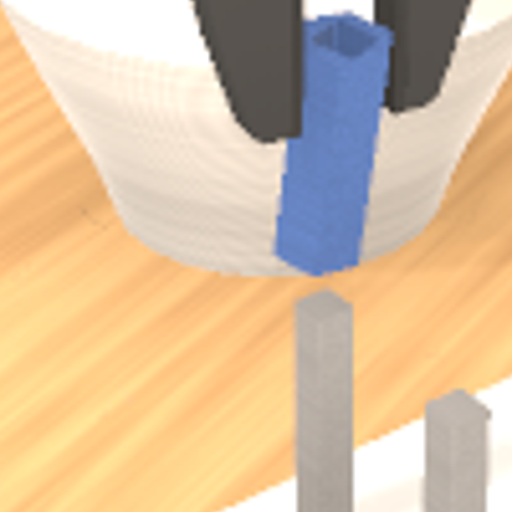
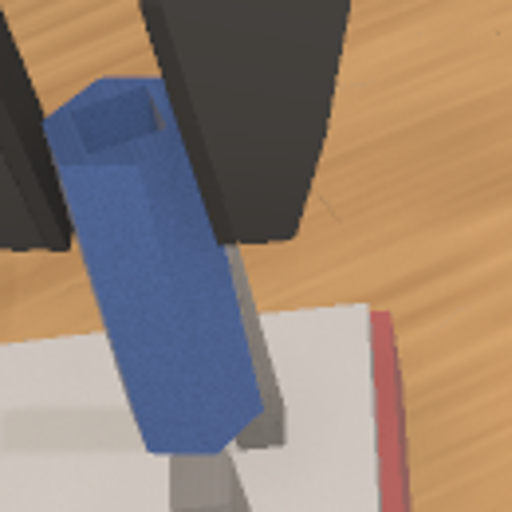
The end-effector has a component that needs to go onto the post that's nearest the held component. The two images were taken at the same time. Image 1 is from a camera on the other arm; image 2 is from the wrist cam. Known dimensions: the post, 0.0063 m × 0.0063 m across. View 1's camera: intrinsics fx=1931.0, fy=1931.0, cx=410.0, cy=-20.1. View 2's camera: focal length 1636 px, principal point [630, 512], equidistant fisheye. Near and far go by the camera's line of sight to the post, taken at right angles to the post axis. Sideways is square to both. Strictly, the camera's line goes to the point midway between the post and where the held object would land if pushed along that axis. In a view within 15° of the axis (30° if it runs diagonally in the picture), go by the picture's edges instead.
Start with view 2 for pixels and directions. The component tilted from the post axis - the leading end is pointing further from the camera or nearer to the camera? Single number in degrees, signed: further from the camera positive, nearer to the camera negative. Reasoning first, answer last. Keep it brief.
If it were straight, the component would be seen about 34° from end-on
It's seen about 45° from end-on
Its top leans 45 - 34 = 11° further from the camera, so its leading end points nearer to the camera
Answer: -11
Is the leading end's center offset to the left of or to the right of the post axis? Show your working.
Leading end at [196, 410], post at [199, 479]
Gap along the axis ≈ 10.8 mm
Pushed straight on, it lands at [217, 466]
Its miss has a component of 21.9 px to the right
Scale that way ≈ 9.83 px/mm
Offset = 21.9 / 9.83 = 2.2 mm
Answer: right
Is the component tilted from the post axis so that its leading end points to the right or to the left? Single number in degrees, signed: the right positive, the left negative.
-4
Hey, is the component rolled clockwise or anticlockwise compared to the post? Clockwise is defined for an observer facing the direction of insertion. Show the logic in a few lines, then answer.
Across its leading end, its midline runs from [139, 432] to [252, 389]
Matched to the post, that would run from [137, 416] to [256, 404]
So it's rolled about 20° anticlockwise
Answer: anticlockwise
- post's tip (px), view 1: [323, 304]
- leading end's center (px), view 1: [317, 246]
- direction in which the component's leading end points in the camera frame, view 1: [-0.13, 0.84, 0.53]
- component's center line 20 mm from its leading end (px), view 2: [153, 255]
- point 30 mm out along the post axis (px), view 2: [130, 308]
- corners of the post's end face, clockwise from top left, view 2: [169, 455], [229, 449], [230, 503], [168, 510]
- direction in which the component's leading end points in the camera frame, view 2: [0.00, 0.63, 0.78]
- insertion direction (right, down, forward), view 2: [-0.02, 0.47, 0.88]
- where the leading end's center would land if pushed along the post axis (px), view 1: [317, 313]
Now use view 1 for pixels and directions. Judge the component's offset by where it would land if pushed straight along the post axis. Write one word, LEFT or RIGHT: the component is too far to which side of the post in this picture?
LEFT
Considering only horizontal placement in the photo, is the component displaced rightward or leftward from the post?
It's displaced leftward.
